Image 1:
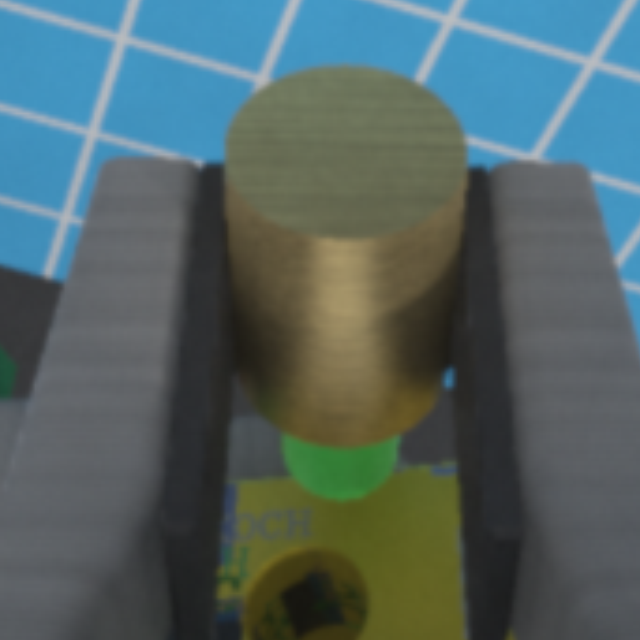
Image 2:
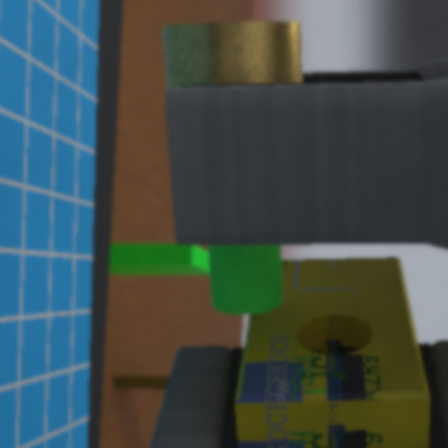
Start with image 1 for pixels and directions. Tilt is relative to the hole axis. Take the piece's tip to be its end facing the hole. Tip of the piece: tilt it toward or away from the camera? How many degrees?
Toward, 3°

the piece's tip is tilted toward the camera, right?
no

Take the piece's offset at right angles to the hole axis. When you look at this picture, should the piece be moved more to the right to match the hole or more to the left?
left

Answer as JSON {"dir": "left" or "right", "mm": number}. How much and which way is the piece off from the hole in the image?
{"dir": "right", "mm": 6.0}

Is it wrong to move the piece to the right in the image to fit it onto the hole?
Yes

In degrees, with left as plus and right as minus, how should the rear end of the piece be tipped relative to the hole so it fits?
+10°

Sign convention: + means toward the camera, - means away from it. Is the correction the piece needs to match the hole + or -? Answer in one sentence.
The correction is +.

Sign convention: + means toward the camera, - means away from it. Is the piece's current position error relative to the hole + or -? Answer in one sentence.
The error is -.

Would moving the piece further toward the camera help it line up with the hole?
Yes
